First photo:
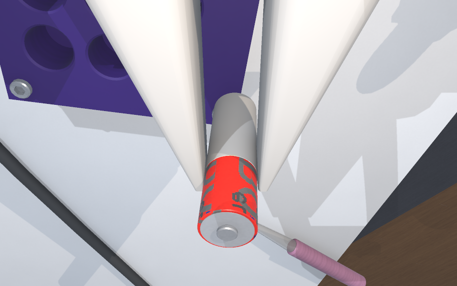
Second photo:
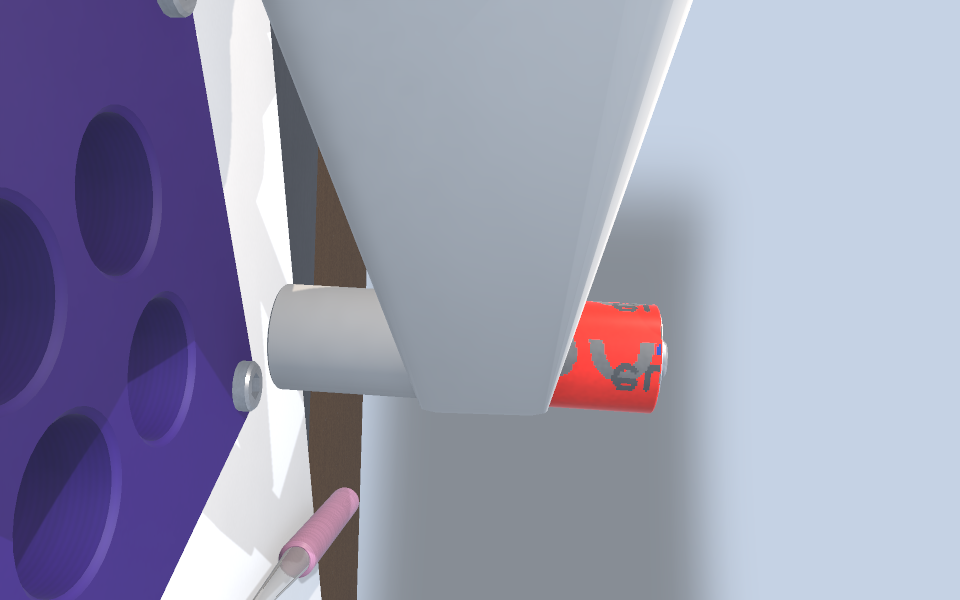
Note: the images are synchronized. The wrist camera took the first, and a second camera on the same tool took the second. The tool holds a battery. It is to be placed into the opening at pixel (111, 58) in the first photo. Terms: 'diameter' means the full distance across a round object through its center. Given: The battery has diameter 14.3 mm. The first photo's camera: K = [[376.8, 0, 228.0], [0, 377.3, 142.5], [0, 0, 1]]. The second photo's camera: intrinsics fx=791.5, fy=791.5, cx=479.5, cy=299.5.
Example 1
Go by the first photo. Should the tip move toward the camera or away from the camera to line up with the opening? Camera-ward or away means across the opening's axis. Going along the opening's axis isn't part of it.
toward

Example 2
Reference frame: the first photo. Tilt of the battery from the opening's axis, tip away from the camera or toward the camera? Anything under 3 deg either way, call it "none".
none

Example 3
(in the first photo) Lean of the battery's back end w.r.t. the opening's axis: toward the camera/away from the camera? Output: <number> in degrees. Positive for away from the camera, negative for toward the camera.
1
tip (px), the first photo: (235, 110)
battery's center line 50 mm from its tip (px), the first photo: (227, 230)
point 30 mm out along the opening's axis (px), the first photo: (82, 110)
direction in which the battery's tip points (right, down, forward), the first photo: [0.05, -0.63, 0.77]
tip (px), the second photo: (283, 336)
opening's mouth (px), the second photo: (74, 504)
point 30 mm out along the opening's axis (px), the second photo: (430, 517)
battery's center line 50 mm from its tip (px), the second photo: (654, 359)
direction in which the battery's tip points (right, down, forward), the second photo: [-1.00, -0.06, 0.07]
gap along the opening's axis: 5 mm
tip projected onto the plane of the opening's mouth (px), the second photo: (243, 335)
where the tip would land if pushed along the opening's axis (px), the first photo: (235, 101)
